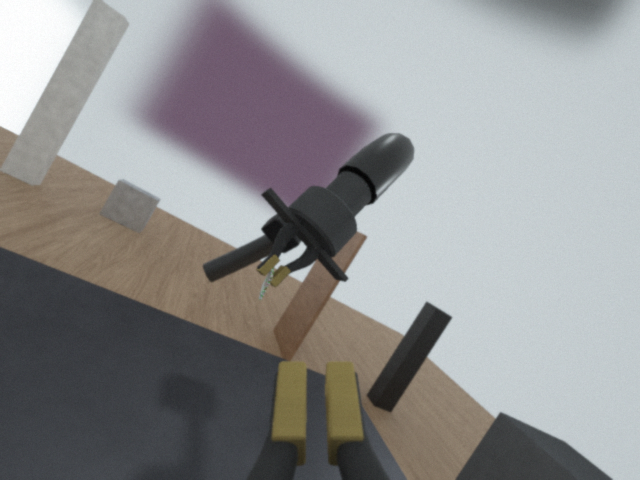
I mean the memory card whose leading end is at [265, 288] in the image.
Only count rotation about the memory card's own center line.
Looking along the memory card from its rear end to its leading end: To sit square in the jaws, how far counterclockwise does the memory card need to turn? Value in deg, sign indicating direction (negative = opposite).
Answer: +23
